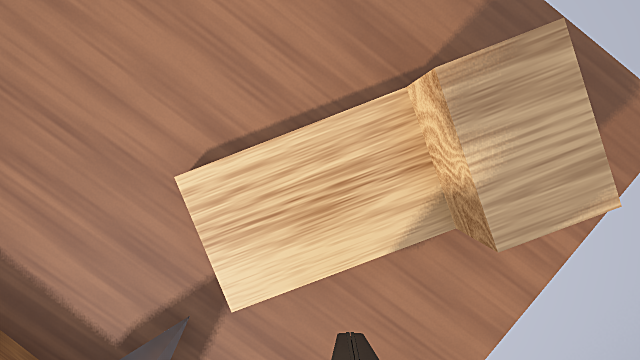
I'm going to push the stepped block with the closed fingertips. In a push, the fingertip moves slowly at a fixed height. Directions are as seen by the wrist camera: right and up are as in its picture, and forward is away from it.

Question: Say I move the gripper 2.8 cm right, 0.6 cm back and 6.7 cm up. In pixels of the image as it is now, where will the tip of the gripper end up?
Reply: [448, 114]

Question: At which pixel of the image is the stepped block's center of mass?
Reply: [417, 166]

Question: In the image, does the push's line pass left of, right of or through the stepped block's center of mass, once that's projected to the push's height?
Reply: Through it

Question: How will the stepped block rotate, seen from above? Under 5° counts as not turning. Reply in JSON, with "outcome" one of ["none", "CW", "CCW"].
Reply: {"outcome": "none"}
